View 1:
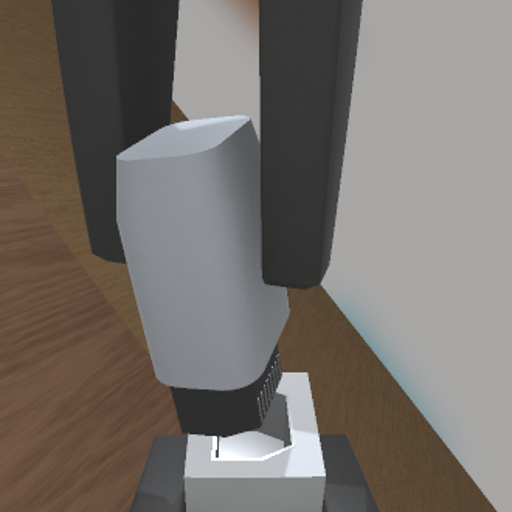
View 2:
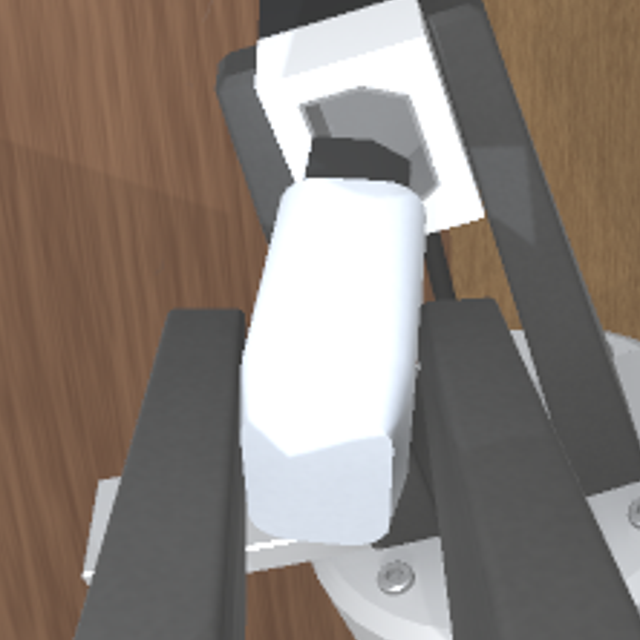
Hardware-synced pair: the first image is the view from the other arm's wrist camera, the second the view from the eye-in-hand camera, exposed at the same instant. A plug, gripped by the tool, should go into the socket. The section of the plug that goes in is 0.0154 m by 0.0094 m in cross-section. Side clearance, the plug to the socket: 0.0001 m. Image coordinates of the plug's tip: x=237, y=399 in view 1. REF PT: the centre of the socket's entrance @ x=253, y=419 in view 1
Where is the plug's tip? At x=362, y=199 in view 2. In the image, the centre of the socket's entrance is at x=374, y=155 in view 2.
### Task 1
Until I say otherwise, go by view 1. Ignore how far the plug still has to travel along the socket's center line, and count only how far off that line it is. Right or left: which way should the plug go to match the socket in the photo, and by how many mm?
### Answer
Right, 2.1 mm
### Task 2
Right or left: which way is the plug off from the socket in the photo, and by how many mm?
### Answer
Left, 2.1 mm
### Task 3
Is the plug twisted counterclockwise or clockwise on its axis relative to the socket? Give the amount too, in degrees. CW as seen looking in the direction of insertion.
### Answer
17.7° clockwise
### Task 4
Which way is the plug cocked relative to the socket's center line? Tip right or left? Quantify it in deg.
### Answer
9.0° right
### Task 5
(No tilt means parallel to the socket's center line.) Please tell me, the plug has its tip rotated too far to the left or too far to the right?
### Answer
Too far to the right.
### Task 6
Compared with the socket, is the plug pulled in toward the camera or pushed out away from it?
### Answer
Pulled in
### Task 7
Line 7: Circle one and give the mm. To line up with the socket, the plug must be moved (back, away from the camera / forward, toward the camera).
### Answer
Back, away from the camera, 1.6 mm
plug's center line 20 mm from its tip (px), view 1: x=210, y=260
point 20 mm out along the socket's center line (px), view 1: x=255, y=287
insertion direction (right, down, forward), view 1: [0.00, 0.94, 0.35]
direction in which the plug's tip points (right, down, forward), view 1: [0.16, 0.92, 0.36]
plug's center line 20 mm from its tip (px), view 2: x=339, y=347
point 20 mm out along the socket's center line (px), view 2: x=389, y=284
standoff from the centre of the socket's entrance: 4.6 mm
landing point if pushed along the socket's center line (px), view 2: x=359, y=173
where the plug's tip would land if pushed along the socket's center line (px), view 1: x=237, y=426
